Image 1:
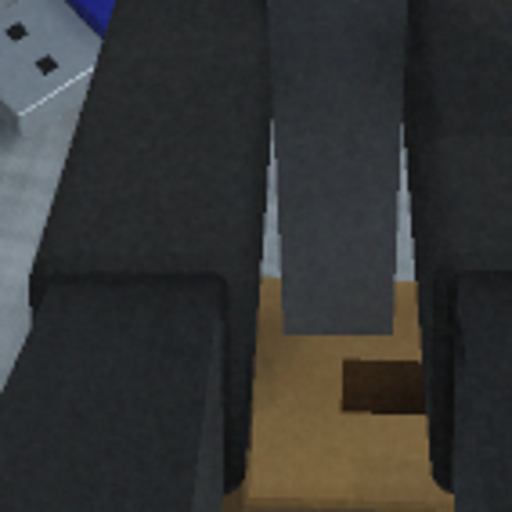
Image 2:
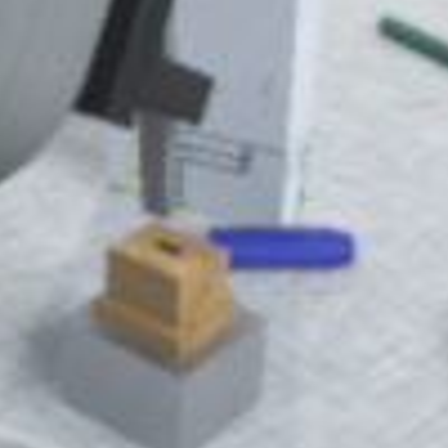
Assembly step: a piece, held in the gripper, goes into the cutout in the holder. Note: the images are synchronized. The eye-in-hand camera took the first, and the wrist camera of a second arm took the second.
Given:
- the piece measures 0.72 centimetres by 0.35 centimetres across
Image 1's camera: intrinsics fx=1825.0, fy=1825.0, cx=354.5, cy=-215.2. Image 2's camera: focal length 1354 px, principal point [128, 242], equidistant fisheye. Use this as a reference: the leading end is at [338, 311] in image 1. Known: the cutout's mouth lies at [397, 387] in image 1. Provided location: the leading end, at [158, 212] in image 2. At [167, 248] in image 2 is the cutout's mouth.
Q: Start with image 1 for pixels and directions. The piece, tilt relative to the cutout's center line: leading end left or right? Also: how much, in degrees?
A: Right, 2°

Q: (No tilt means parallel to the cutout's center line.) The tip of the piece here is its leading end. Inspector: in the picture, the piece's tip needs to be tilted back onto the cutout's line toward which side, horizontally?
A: Left

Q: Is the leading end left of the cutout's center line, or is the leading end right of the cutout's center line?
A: Left

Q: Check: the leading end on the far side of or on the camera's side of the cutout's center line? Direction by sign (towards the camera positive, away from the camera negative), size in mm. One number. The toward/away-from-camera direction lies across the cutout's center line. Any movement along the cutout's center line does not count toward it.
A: -2

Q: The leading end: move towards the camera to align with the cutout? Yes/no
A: Yes
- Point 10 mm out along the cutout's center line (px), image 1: [407, 315]
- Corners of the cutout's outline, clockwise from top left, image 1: [342, 359], [452, 362], [454, 416], [341, 412]
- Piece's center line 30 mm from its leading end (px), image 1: [337, 44]
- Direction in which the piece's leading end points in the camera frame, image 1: [-0.01, 0.69, 0.72]
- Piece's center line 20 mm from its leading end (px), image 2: [157, 127]
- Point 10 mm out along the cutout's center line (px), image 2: [168, 207]
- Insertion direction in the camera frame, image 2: [-0.01, 0.86, 0.51]
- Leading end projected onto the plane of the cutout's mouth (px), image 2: [158, 237]
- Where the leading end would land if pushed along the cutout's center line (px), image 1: [334, 354]
